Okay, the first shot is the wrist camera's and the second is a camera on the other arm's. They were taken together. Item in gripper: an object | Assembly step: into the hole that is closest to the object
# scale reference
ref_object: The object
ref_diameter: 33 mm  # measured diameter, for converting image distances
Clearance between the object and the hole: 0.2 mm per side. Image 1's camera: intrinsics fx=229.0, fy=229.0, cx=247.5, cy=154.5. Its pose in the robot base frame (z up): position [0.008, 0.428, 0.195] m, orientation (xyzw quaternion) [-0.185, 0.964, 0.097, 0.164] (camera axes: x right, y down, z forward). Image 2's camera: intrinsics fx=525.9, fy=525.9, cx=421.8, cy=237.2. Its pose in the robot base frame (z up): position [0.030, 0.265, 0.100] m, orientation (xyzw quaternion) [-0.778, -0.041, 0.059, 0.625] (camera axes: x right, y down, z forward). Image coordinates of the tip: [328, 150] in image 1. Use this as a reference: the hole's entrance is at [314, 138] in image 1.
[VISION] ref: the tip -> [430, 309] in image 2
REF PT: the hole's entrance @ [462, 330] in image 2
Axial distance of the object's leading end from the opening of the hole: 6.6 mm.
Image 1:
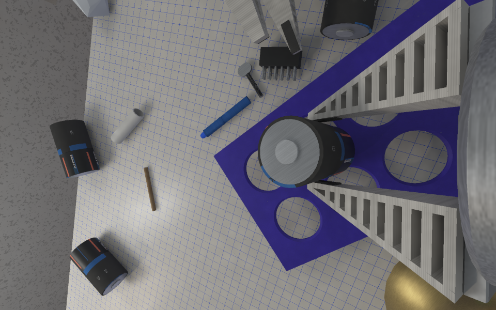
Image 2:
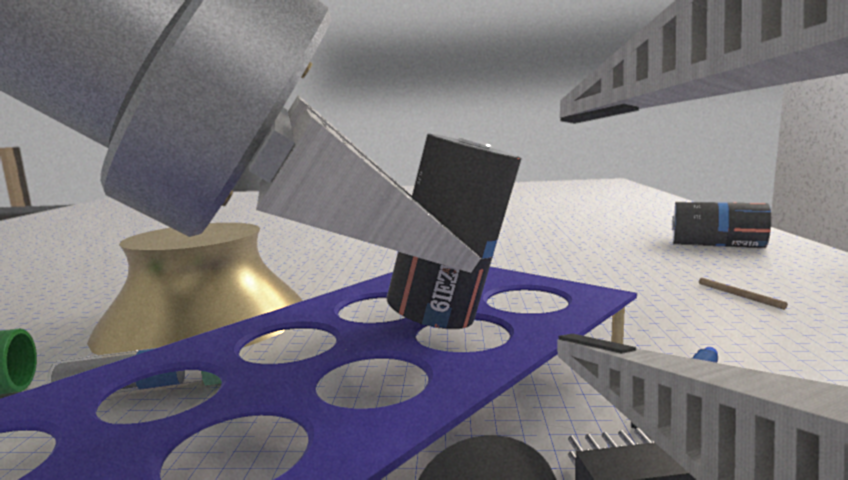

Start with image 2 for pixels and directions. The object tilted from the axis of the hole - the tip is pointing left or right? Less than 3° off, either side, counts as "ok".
left
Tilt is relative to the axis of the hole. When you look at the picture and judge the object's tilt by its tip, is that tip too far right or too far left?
The tip is too far left.
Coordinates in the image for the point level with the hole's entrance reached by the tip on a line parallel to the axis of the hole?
[430, 326]
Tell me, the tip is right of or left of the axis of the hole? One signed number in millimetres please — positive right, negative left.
-11.5
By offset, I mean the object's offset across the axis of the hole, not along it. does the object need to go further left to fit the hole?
no
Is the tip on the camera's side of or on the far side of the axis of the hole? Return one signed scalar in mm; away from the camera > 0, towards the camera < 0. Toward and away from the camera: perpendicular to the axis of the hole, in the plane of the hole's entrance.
4.8
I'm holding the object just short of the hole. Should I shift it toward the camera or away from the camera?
I should shift it toward the camera.
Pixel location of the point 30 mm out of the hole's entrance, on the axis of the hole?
[460, 248]
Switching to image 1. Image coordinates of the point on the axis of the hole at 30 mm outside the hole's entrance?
[310, 141]
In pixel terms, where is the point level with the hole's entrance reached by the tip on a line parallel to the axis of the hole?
[328, 149]
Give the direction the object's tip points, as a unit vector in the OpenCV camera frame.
[0.59, -0.02, 0.81]
